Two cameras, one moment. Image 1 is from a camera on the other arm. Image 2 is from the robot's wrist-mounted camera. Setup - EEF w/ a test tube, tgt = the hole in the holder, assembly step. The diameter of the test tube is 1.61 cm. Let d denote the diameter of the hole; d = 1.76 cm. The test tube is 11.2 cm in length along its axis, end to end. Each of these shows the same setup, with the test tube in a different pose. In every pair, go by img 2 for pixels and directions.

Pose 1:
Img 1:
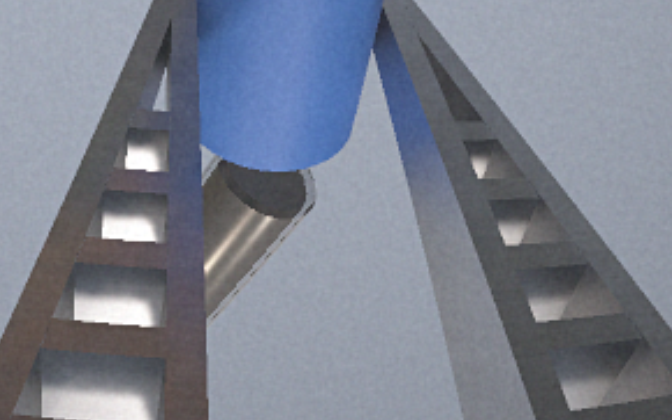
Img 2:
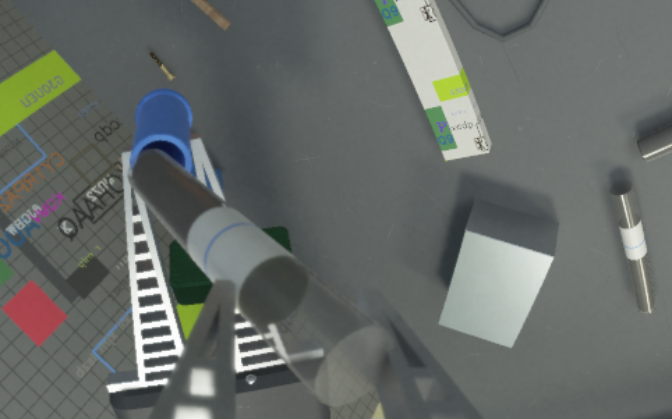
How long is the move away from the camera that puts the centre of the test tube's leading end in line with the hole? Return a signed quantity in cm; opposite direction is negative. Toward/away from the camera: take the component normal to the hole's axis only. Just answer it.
0.2
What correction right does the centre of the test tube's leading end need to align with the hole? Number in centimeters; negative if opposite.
0.4
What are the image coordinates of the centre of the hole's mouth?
[161, 163]
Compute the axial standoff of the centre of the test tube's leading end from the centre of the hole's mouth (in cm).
1.4

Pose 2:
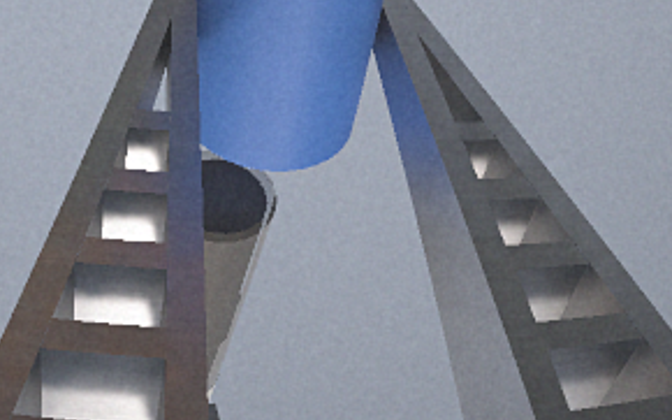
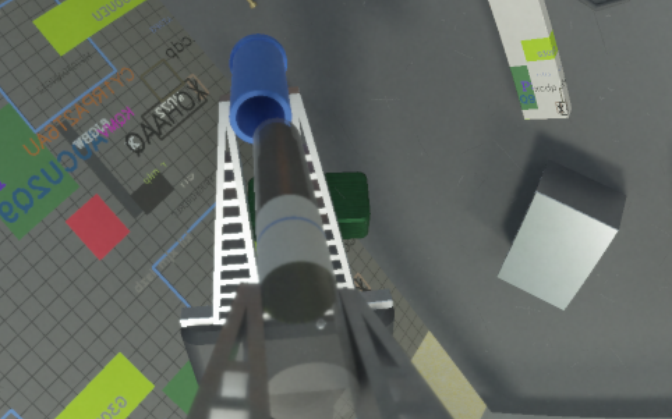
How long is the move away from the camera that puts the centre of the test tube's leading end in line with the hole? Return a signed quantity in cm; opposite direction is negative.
-0.2
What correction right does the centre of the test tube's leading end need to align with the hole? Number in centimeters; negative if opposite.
-0.5
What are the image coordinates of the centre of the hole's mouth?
[260, 117]
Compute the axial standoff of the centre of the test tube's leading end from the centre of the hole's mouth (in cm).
1.2

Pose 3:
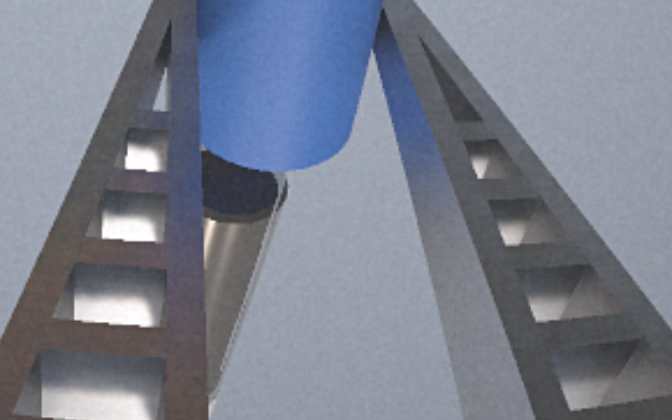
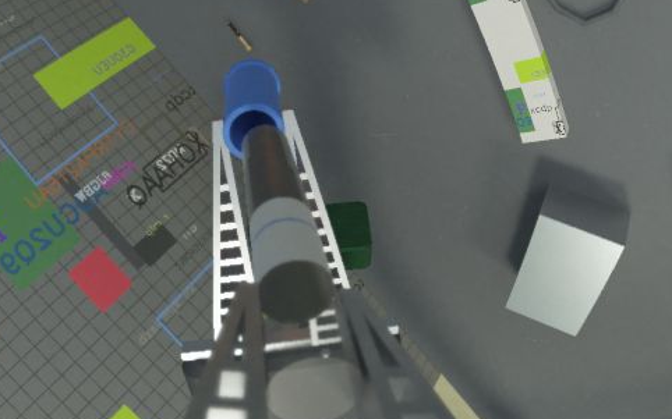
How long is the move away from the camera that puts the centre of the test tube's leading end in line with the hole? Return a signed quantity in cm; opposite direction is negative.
-0.1
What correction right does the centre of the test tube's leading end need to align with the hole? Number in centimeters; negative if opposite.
-0.4
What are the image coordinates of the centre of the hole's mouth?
[253, 133]
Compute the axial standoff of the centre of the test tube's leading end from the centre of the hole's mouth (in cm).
1.1

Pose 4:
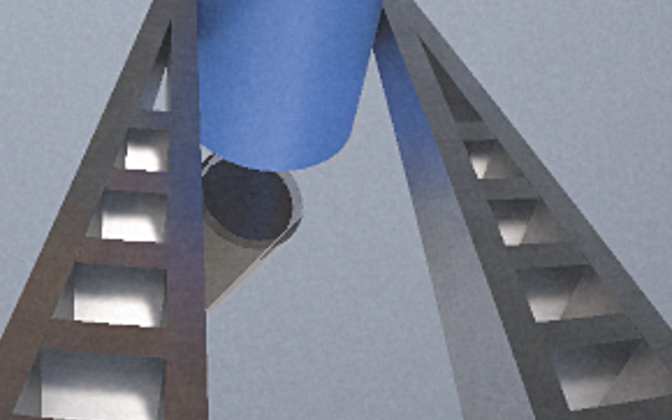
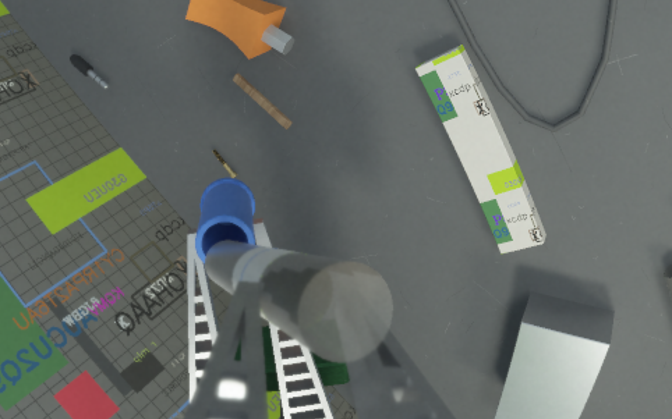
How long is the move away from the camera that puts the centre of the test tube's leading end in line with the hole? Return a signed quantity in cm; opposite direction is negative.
-0.2
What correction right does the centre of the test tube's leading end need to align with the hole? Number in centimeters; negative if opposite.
-0.1
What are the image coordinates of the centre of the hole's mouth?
[225, 244]
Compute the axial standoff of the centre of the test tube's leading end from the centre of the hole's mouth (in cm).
1.2

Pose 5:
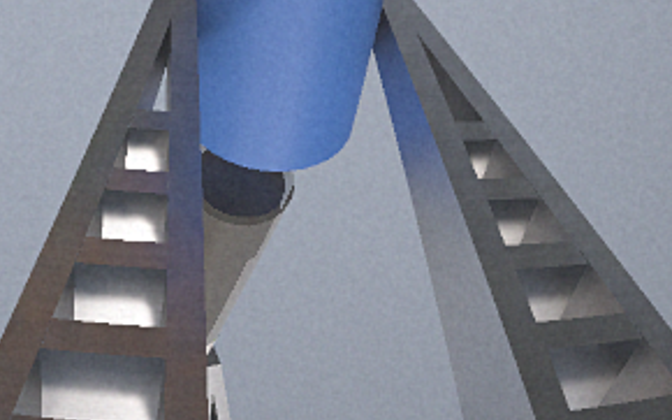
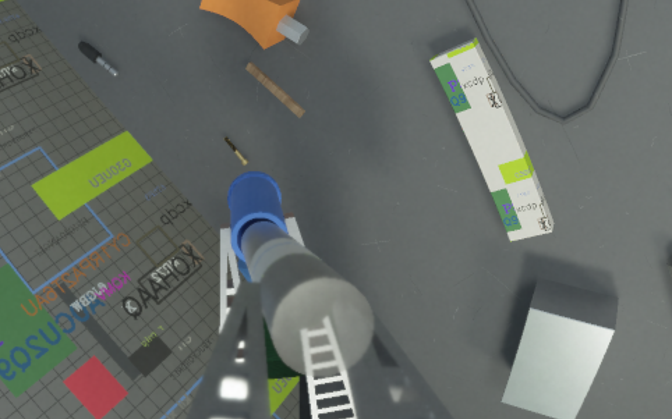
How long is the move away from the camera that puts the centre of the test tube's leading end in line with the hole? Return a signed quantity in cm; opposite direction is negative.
0.4
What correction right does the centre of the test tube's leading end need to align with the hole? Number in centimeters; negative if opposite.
-0.1
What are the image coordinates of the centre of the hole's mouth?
[259, 239]
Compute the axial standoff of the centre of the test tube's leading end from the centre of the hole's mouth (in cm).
1.5

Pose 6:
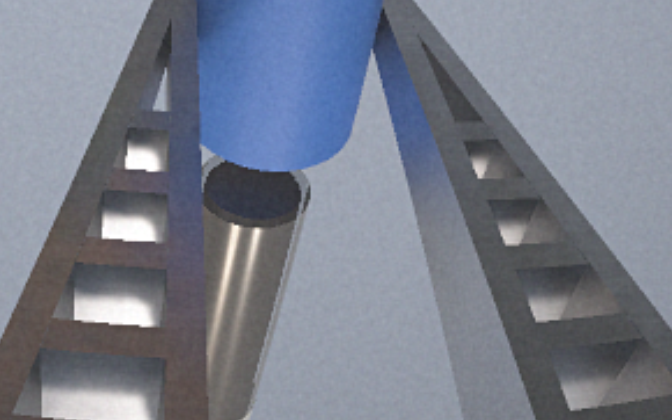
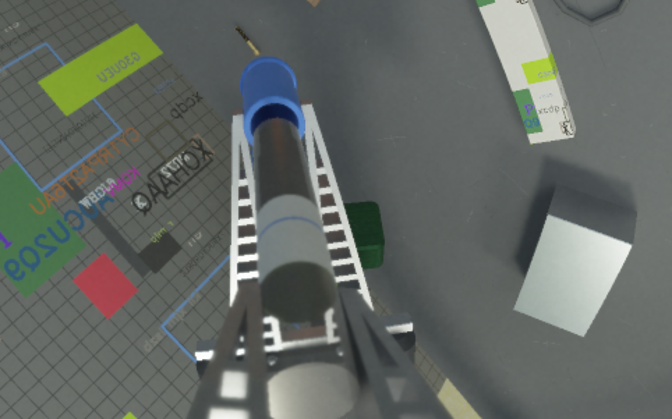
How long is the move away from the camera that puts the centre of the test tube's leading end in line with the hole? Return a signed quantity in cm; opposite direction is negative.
0.0
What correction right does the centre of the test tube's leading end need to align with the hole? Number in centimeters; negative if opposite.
0.0
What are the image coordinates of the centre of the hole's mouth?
[274, 126]
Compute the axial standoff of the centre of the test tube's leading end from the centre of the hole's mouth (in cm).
1.3
